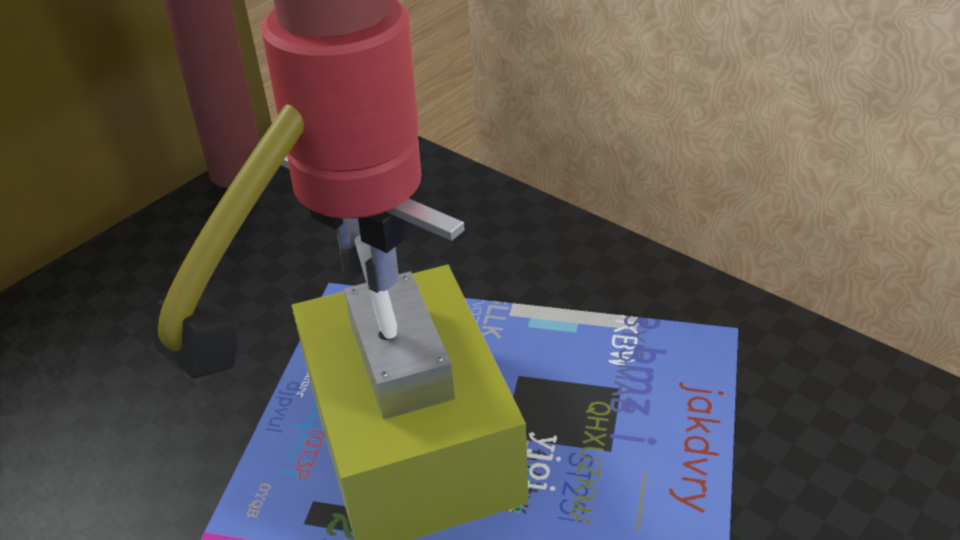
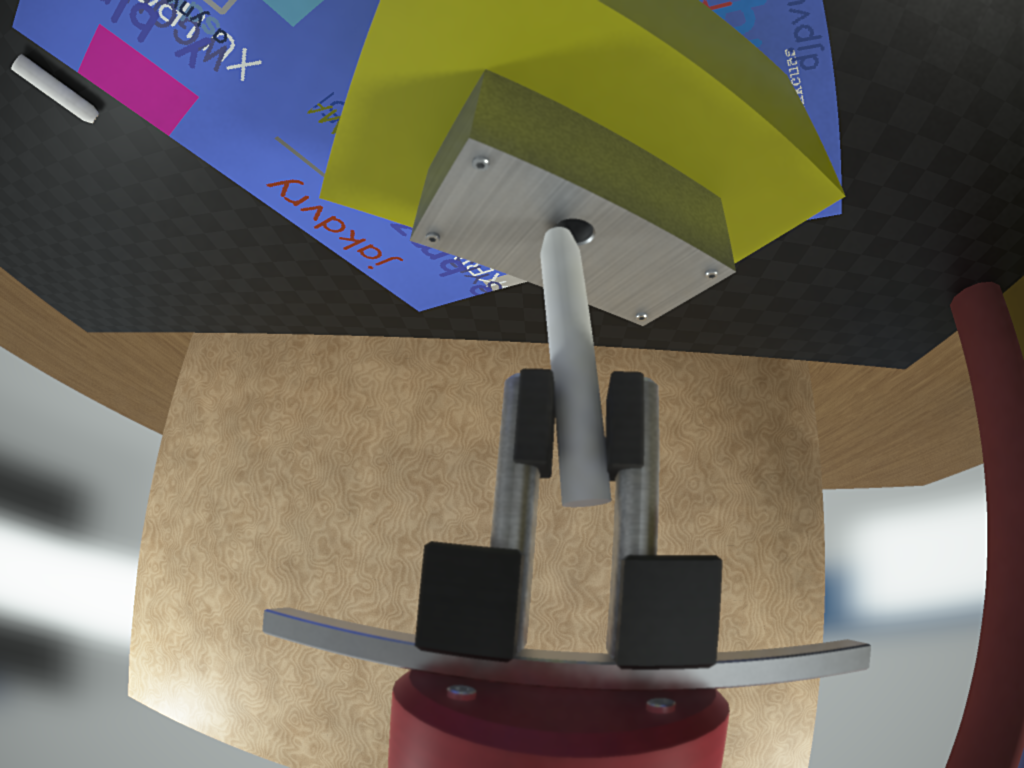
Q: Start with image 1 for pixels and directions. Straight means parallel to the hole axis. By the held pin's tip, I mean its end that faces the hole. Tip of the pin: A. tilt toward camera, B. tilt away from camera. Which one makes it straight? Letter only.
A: B

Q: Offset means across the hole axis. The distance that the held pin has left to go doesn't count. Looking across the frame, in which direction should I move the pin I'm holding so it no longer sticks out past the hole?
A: To the left.

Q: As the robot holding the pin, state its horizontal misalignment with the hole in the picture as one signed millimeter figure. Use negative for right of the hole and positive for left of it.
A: -1.8 mm

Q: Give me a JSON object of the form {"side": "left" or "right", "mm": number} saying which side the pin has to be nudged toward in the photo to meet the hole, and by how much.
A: {"side": "left", "mm": 1.8}

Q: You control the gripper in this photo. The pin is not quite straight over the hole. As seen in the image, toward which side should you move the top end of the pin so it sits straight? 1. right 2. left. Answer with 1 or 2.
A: 1

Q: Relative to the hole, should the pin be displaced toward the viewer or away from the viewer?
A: Away from the viewer
